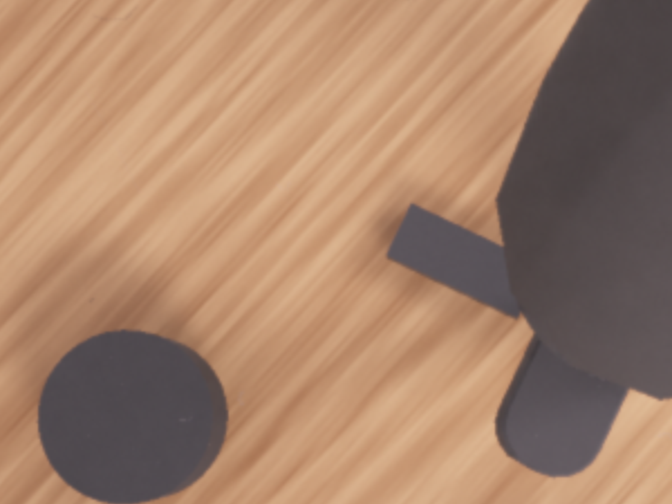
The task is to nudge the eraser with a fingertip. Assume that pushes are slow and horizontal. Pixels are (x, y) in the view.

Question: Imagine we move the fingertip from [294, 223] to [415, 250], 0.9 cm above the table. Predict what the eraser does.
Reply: It slides along with almost no turn.
